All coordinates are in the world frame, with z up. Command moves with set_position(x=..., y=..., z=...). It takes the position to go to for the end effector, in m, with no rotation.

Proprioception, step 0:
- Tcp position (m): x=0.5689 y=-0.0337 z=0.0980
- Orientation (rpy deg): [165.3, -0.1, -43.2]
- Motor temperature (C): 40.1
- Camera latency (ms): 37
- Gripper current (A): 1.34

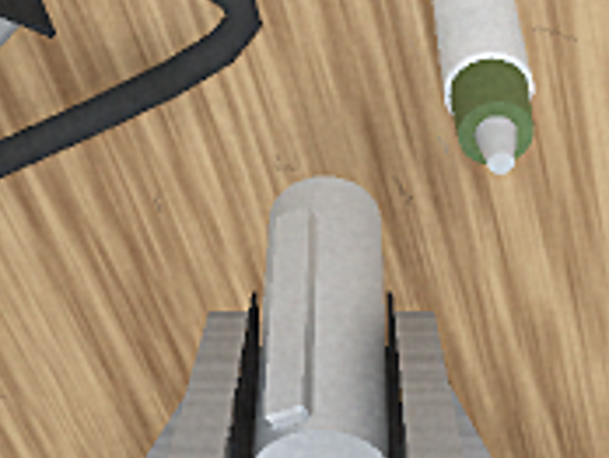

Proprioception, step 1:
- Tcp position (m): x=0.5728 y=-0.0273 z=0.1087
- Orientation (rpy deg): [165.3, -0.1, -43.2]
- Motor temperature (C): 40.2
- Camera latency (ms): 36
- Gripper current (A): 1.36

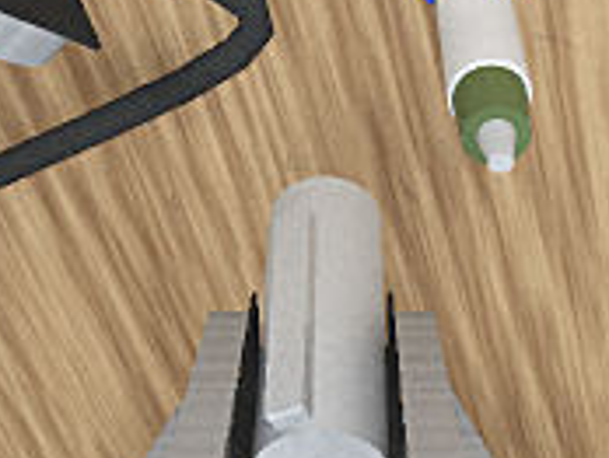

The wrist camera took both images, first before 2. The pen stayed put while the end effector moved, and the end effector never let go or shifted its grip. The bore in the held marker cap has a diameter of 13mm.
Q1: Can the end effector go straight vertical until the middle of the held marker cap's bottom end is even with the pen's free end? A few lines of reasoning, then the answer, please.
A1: Now at x=0.5728 y=-0.0273 z=0.1087
Move by x=0.0000 y=0.0000 z=-0.0163
x: 0.5728 + 0.0000 = 0.5728
y: -0.0273 + 0.0000 = -0.0273
z: 0.1087 - 0.0163 = 0.0924
Answer: set_position(x=0.5728, y=-0.0273, z=0.0924)

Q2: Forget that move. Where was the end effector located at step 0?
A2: x=0.5689 y=-0.0337 z=0.0980

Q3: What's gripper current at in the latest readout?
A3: 1.36 A
